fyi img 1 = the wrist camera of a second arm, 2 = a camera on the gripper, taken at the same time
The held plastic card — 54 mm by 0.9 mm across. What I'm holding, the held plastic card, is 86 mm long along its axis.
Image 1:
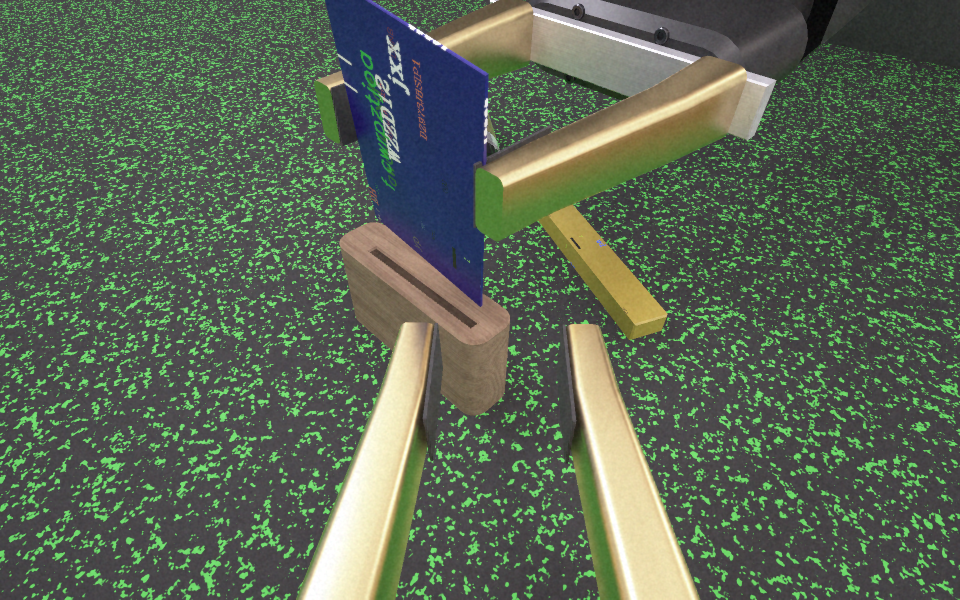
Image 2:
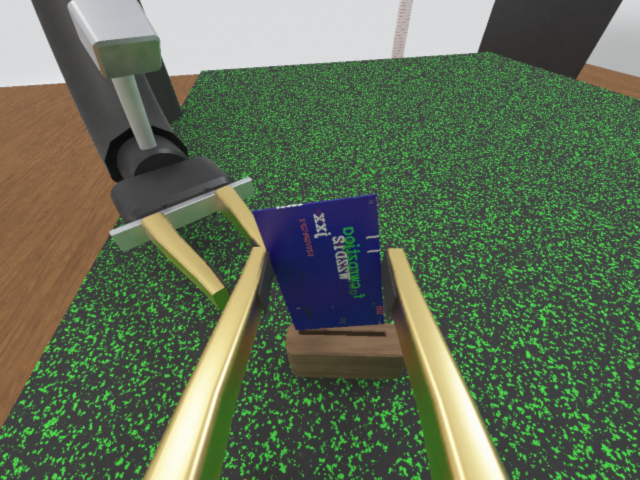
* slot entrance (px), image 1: (419, 284)
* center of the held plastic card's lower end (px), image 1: (426, 259)
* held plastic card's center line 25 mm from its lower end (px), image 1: (420, 211)
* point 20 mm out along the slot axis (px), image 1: (415, 240)
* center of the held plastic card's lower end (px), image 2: (338, 326)
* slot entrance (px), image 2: (341, 332)
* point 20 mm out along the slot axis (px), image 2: (343, 317)
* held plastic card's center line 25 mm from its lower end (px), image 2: (332, 299)
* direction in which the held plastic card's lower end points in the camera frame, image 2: [0.18, 0.81, 0.56]
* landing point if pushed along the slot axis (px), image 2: (338, 335)
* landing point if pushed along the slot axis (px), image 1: (428, 284)
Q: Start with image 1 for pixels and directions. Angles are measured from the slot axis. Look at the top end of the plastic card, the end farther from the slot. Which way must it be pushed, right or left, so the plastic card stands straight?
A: Right
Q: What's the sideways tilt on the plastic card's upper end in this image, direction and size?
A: Left, 1.8°
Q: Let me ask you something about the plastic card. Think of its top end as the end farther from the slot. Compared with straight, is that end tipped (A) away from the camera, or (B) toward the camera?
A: B
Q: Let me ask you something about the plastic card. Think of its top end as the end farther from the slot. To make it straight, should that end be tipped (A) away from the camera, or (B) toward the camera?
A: A
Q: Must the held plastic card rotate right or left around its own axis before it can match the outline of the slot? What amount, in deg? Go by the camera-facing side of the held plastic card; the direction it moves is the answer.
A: 0.0 degrees
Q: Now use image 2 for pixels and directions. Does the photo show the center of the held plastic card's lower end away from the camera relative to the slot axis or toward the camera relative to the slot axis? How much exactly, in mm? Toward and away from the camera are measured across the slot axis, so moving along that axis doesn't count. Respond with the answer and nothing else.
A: toward, 2 mm
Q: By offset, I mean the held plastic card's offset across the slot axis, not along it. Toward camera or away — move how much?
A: 2 mm away from the camera.
